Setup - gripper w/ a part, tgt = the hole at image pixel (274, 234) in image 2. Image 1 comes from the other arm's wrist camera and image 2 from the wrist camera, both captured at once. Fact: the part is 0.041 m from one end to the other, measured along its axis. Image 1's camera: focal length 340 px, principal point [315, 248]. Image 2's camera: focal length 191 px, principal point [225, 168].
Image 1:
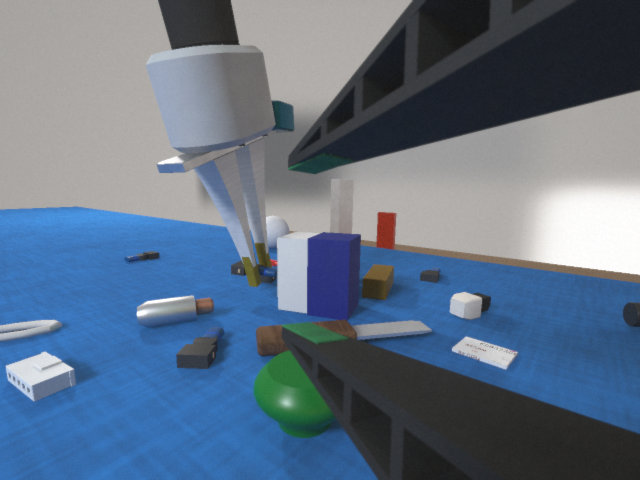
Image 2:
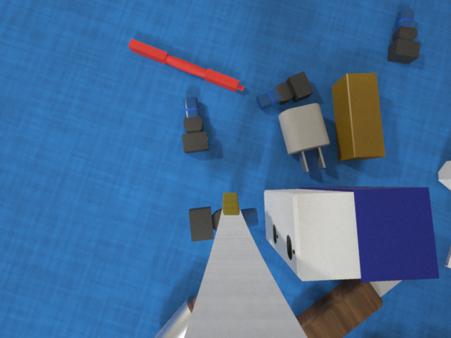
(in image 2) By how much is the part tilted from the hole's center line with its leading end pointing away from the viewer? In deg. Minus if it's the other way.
2

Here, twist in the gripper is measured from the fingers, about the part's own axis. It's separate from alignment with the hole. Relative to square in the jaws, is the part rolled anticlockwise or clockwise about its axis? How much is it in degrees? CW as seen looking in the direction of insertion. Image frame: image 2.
anticlockwise, 17°

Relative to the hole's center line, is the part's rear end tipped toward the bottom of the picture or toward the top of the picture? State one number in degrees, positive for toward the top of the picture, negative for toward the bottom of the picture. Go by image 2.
-5

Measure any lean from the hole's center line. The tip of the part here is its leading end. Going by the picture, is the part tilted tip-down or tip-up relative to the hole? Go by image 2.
tip-up
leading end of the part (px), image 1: [276, 272]
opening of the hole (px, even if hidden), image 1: [282, 276]
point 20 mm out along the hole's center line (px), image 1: [261, 273]
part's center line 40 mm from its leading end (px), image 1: [236, 267]
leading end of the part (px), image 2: [256, 216]
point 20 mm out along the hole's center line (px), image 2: [242, 235]
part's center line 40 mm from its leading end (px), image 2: [192, 224]
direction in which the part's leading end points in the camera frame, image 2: [0.99, -0.10, 0.09]
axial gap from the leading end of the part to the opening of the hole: 10.6 mm
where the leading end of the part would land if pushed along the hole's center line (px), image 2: [273, 215]
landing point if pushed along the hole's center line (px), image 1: [287, 274]
